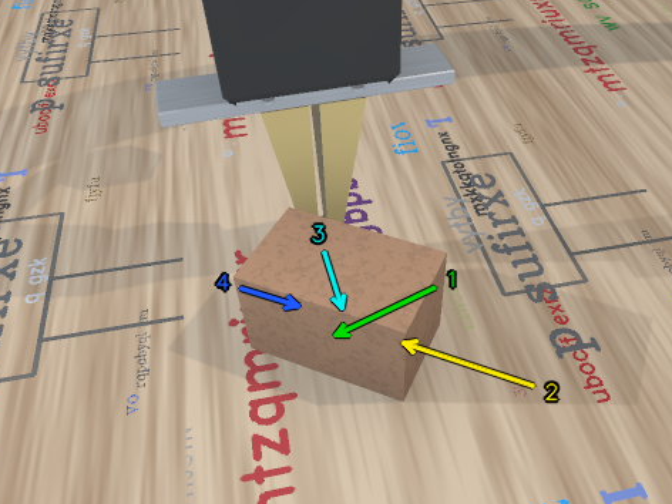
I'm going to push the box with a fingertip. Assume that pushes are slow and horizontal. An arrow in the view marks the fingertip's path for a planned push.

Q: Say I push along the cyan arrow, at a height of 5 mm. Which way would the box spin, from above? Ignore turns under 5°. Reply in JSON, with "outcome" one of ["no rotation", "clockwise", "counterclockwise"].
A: {"outcome": "counterclockwise"}
